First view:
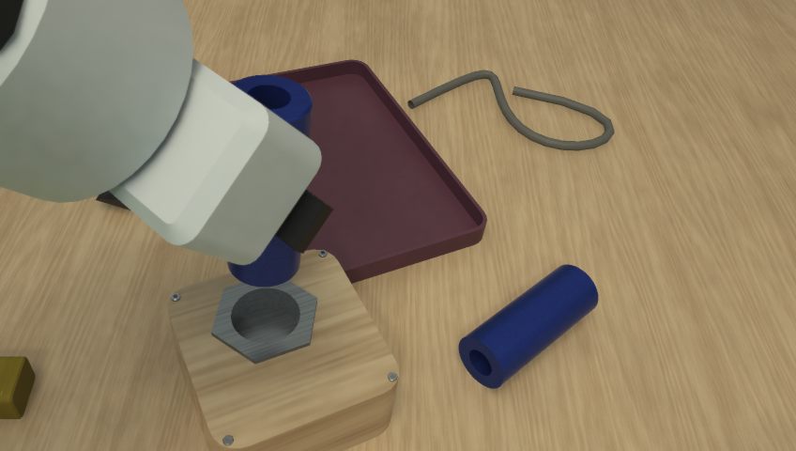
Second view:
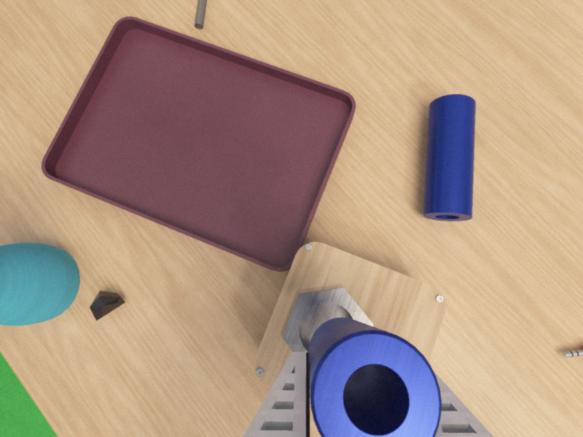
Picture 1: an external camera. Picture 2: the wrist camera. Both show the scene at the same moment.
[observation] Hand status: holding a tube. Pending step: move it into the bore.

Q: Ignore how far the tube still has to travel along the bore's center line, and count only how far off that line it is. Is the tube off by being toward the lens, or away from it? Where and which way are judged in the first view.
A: Toward the lens, 5.2 mm.
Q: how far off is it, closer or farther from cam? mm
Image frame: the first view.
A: closer, 5.2 mm
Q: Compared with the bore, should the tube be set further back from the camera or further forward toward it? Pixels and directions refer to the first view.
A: Further back
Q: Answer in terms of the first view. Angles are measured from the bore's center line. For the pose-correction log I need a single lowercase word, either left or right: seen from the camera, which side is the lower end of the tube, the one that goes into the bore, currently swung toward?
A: left
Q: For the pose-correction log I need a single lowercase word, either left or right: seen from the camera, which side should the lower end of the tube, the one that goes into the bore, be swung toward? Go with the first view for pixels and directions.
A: right
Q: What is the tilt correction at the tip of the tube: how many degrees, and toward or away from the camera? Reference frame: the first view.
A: 2° away from the camera
